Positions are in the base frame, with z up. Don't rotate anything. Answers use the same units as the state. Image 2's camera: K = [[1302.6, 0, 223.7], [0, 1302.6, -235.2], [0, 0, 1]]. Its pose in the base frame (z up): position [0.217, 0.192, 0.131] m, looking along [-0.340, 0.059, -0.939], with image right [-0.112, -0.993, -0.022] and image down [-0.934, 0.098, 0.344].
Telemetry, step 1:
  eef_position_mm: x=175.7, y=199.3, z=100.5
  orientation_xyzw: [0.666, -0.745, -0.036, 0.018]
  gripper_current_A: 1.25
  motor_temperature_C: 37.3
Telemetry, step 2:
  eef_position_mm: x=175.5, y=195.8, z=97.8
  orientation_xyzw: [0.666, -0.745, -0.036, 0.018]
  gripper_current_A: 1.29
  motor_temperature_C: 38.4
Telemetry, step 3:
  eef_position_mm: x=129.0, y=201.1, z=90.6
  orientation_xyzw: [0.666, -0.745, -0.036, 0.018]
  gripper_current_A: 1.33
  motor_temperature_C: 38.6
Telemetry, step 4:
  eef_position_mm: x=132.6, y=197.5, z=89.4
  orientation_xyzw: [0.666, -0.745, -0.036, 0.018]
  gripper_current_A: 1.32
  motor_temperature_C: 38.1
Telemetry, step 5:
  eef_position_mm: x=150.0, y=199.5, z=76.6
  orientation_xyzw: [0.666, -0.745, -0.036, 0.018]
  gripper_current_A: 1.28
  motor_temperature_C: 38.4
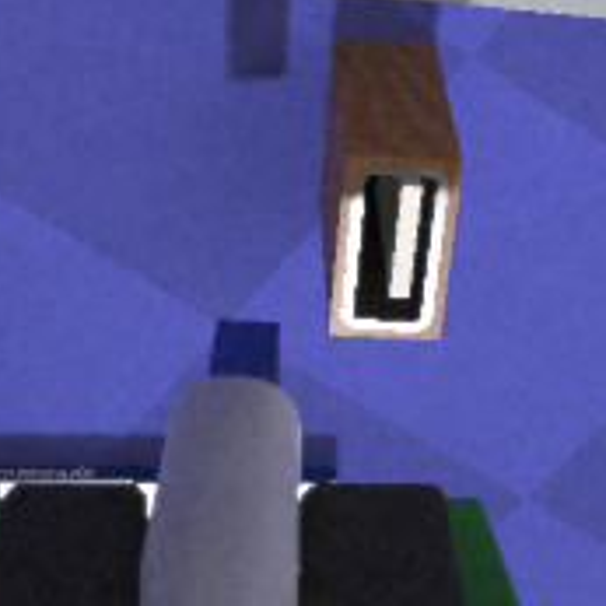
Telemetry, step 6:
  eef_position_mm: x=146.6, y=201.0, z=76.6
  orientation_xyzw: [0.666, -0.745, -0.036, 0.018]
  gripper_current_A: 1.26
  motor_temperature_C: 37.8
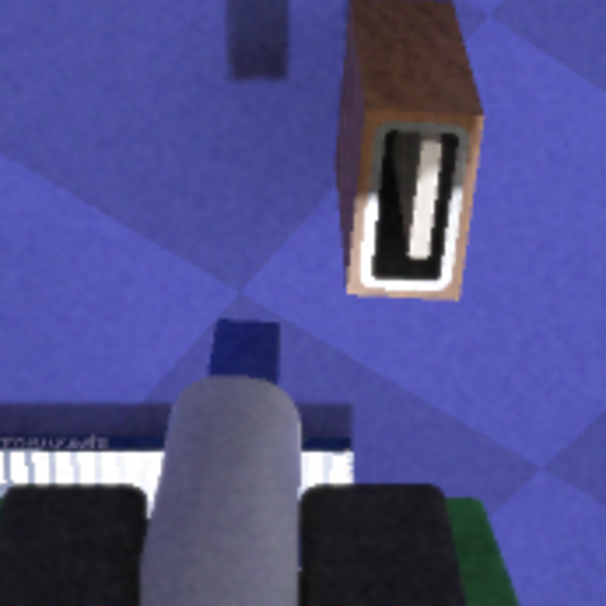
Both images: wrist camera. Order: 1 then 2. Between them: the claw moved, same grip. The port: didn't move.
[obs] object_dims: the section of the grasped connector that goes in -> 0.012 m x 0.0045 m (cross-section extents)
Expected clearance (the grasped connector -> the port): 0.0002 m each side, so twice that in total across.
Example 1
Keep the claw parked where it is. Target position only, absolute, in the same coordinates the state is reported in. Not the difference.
x=146.6, y=201.0, z=76.6

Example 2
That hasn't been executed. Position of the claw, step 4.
x=132.6, y=197.5, z=89.4
